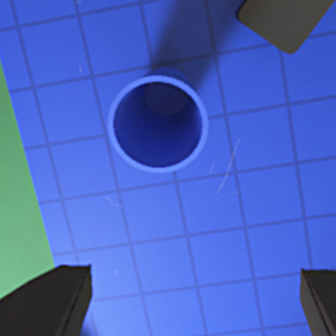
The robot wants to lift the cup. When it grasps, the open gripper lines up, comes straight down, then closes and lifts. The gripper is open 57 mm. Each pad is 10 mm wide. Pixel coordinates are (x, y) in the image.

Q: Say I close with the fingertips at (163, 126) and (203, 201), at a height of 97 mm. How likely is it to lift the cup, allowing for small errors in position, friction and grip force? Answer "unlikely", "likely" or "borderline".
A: borderline
